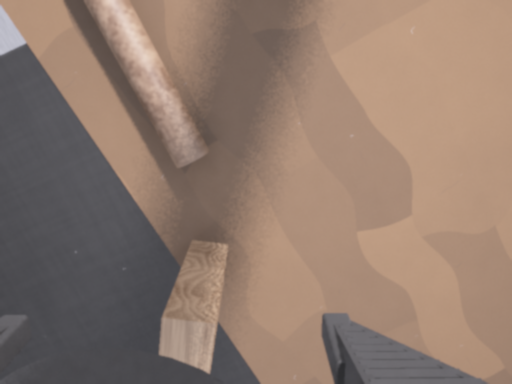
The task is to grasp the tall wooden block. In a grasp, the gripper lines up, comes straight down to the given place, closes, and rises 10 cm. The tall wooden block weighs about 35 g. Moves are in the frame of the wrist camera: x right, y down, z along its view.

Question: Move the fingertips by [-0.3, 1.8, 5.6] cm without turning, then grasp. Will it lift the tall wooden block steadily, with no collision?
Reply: Yes
